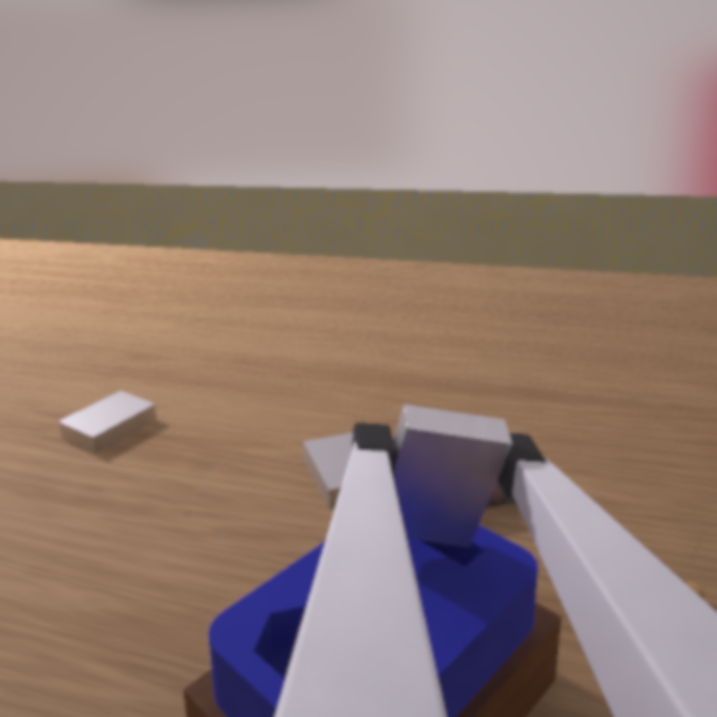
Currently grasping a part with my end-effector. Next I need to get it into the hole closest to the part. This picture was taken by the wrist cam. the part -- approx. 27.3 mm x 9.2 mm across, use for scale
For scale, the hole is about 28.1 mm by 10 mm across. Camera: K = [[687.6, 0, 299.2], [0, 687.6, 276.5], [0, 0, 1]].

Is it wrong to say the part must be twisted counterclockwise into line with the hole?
Yes

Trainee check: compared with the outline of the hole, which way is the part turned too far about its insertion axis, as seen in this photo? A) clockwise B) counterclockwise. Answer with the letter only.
B

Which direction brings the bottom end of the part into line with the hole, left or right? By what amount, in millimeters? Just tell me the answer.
4.0 mm right

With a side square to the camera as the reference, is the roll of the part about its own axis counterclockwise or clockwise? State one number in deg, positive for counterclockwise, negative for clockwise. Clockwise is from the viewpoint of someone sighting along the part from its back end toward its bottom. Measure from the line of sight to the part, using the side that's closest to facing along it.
21

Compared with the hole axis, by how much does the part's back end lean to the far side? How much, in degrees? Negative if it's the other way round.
-10

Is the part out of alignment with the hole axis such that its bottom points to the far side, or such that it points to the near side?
Far side

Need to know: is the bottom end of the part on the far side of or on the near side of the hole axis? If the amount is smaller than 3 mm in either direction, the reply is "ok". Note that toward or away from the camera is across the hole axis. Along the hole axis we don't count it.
Near side

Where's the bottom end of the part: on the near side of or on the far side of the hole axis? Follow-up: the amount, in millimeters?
4.9 mm to the near side
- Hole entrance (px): (434, 535)
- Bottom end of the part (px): (420, 527)
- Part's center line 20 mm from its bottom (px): (437, 477)
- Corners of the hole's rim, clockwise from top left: (386, 522), (406, 507), (485, 549), (465, 567)
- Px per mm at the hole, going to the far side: 2.2
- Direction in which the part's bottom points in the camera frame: [-0.15, 0.86, 0.49]
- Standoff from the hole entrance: 6.1 mm
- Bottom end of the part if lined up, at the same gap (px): (434, 517)
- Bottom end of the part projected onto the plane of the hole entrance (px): (420, 545)
